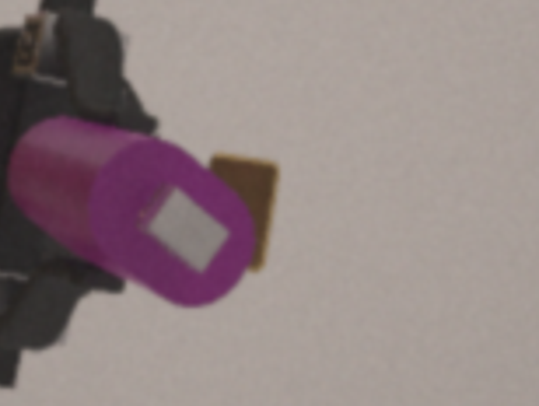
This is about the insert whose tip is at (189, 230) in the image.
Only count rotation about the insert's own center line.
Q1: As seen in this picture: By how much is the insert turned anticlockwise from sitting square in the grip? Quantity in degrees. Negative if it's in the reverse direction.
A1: -26

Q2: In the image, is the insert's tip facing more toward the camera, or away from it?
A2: toward
